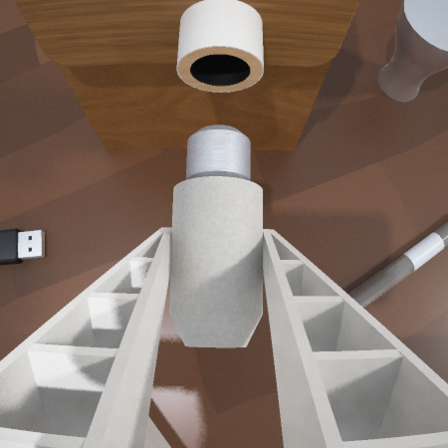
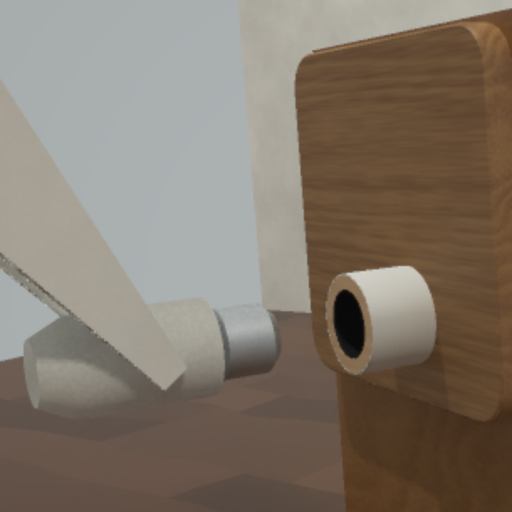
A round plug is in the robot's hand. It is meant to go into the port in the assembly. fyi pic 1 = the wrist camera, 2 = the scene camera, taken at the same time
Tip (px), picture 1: (219, 134)
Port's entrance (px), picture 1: (220, 70)
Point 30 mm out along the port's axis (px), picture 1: (218, 184)
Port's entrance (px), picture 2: (348, 324)
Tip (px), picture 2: (271, 336)
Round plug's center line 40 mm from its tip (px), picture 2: (74, 367)
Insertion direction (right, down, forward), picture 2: [0.88, -0.12, 0.46]
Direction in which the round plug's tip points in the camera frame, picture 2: [0.88, -0.12, 0.46]
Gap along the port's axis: 0.018 m
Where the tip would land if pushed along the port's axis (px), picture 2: (348, 324)
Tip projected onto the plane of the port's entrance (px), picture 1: (220, 70)
